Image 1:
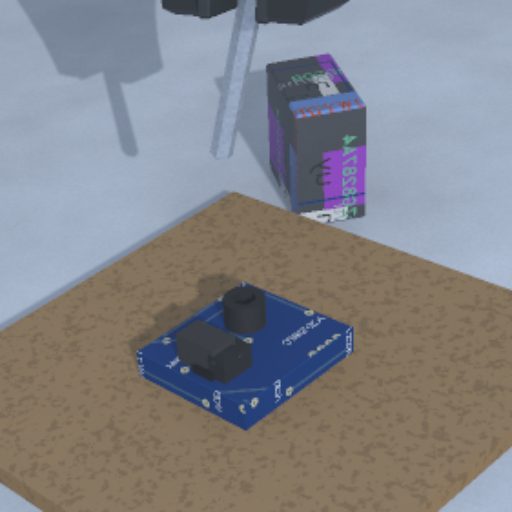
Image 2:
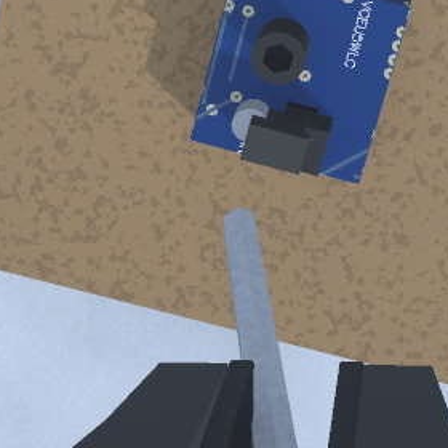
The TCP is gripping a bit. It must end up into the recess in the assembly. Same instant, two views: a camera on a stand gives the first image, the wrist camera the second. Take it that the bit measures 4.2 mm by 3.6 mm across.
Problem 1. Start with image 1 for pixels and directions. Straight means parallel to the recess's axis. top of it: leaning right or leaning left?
right

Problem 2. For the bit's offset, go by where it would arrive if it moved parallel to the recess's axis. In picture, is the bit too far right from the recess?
No

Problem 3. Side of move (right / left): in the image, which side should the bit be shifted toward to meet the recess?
Right

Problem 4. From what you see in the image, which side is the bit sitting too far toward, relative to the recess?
The left

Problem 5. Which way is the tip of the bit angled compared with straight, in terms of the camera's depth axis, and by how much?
Away from the camera, 11°

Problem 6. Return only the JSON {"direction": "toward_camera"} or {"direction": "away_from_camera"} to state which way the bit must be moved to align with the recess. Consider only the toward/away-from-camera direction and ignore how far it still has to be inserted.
{"direction": "away_from_camera"}

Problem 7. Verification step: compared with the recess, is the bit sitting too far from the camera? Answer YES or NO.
NO

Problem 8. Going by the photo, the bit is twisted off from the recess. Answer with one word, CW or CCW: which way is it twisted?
CCW

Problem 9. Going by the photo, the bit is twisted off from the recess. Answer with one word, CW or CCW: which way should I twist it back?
CW

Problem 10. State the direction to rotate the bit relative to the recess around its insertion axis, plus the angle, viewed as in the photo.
clockwise, 15°
